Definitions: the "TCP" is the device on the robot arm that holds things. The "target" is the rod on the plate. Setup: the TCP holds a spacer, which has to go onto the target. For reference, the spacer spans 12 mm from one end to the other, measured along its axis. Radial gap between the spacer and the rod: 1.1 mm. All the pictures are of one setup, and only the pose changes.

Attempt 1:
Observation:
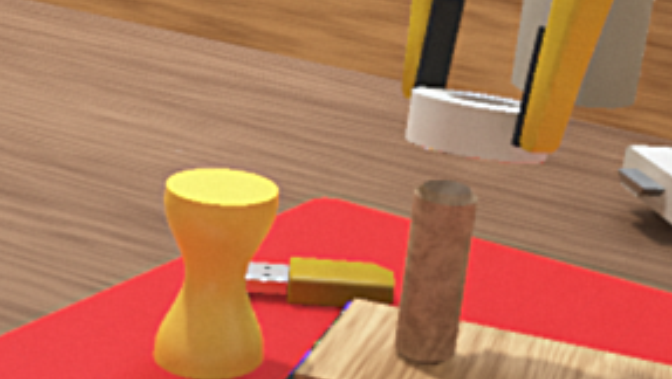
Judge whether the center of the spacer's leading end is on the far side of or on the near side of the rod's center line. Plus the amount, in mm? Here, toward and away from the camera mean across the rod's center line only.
4 mm to the far side
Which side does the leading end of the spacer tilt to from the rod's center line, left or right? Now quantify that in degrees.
1 degree left
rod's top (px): (447, 187)

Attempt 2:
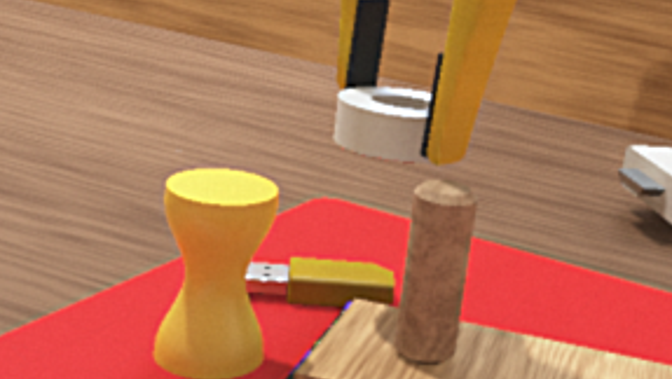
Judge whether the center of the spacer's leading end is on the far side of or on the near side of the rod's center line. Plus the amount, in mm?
29 mm to the far side
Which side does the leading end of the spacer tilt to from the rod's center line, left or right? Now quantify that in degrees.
1 degree right
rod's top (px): (447, 187)
